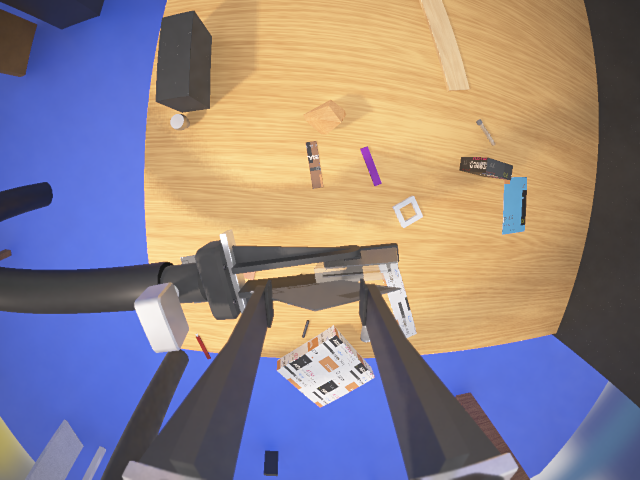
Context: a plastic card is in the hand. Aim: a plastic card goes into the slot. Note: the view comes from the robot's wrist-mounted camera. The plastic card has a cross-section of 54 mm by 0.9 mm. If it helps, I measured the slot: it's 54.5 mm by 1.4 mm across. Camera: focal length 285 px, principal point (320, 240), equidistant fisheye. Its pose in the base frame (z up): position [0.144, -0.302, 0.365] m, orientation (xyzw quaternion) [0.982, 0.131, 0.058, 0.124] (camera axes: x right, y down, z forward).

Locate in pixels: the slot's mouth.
(355, 273)
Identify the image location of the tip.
(369, 284)
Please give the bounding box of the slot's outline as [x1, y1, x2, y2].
[323, 270, 389, 276]
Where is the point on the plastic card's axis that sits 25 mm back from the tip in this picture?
(349, 288)
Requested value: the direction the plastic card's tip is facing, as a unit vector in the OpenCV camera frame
[0.68, 0.02, 0.73]
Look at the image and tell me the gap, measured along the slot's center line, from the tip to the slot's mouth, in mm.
13.1
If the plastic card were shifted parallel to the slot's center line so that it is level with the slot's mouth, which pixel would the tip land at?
(370, 277)
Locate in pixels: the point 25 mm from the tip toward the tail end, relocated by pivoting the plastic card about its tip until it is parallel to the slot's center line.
(366, 300)
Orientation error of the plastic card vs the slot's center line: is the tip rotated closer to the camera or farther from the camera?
Farther
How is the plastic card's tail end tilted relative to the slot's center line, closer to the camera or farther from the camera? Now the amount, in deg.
11° closer
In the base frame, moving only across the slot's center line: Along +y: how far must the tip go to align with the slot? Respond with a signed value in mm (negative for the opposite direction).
-1.0
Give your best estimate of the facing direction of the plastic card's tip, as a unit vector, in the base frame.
[0.77, 0.00, -0.64]
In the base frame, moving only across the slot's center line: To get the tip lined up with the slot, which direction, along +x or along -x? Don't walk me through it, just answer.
-x
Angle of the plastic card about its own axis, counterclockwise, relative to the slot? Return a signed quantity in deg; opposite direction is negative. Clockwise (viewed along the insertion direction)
-3
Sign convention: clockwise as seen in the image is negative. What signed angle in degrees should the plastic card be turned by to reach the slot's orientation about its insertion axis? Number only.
3
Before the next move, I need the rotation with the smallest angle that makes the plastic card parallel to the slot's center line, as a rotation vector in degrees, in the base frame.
[4, 33, 5]
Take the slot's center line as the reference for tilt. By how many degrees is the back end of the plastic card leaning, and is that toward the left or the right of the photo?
33°, toward the left.
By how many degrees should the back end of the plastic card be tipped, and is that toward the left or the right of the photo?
33°, toward the right.
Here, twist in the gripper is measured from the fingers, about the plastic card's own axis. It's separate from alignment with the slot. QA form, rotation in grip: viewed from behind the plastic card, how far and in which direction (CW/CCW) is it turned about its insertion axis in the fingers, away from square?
4° CW
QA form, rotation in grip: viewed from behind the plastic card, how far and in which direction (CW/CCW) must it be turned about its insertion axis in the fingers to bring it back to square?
4° CCW
